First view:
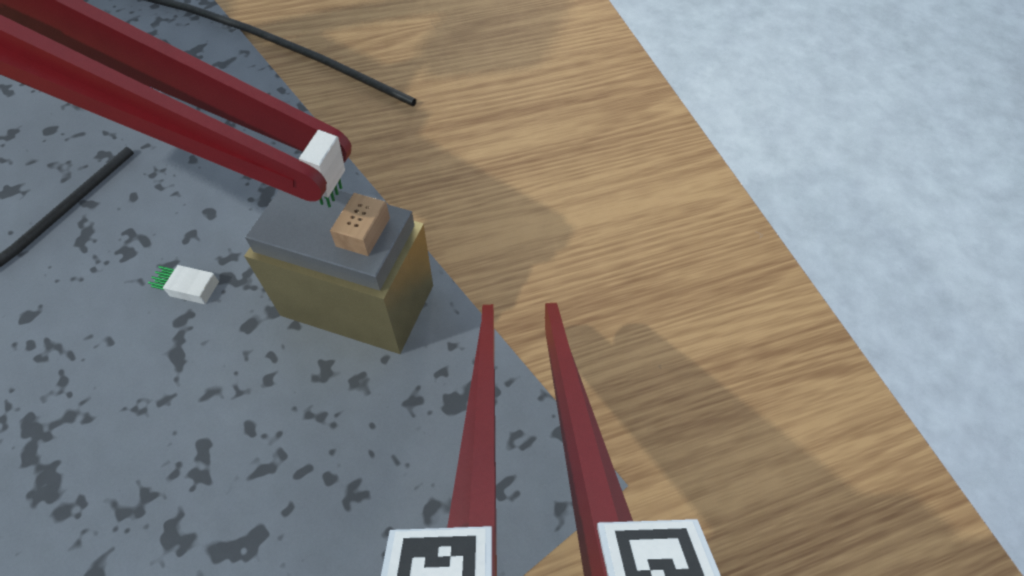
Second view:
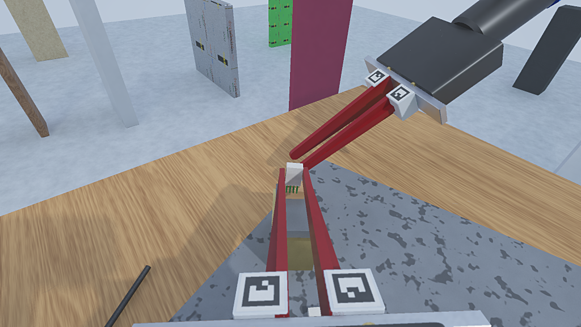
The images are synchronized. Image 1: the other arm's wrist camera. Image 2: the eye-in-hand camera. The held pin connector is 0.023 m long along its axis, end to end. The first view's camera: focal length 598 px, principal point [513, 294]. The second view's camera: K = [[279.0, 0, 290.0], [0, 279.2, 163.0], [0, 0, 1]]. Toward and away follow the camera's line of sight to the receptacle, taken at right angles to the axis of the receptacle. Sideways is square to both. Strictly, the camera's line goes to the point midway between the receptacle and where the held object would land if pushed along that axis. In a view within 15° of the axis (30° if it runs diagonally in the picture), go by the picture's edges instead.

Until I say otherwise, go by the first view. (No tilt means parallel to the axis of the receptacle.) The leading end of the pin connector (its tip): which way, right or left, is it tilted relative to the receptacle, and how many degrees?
Left, 3°
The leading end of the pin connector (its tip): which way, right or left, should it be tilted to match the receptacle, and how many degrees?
Right, 3°
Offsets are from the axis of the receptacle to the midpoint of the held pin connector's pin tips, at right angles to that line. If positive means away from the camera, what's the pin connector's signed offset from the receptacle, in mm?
+7.7 mm
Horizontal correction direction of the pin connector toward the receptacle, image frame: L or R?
R
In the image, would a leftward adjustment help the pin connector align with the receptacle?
No
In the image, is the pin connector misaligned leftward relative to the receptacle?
Yes
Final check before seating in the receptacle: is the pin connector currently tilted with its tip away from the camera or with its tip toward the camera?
It is tilted with its tip 7° away from the camera.
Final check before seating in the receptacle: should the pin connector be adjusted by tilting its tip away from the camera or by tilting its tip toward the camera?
It should be adjusted by tilting its tip 7° toward the camera.
